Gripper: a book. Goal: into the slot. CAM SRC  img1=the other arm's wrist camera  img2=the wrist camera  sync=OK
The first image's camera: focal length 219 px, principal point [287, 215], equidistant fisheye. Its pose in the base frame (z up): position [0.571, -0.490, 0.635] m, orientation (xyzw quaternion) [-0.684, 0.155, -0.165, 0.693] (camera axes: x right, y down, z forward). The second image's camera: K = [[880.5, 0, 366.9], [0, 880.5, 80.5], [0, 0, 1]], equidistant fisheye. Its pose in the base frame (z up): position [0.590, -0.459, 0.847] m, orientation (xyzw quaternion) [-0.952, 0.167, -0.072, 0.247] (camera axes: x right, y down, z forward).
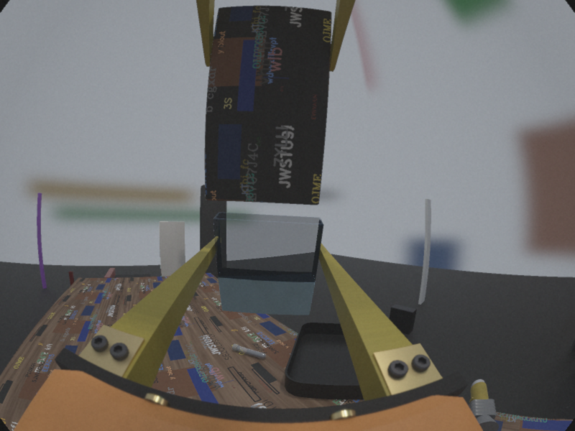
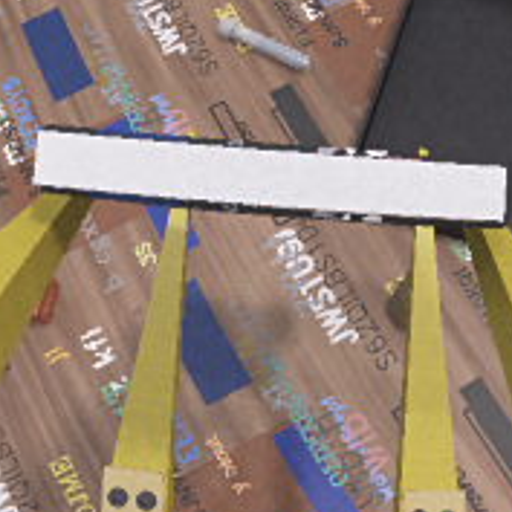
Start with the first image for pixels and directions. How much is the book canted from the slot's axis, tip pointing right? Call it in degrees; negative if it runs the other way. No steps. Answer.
0

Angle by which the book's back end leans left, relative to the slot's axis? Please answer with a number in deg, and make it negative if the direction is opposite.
0

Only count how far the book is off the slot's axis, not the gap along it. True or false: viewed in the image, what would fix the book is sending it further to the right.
True

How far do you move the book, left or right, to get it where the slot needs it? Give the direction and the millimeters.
4.2 mm right

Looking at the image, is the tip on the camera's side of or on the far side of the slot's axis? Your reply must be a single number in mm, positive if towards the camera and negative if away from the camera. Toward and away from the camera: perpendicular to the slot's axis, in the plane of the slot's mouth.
+8.4

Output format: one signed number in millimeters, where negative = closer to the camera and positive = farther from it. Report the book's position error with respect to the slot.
-8.4
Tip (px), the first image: [261, 200]
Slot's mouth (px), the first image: [268, 217]
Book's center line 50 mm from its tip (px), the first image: [266, 105]
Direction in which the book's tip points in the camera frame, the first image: [-0.06, 0.94, 0.33]
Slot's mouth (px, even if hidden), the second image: [305, 169]
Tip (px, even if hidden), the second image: [288, 199]
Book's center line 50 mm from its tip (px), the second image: [283, 193]
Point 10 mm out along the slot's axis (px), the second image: [306, 167]
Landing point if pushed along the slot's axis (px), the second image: [288, 201]
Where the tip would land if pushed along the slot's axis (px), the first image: [261, 222]

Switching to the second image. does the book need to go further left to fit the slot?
no

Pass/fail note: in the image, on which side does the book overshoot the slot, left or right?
Left
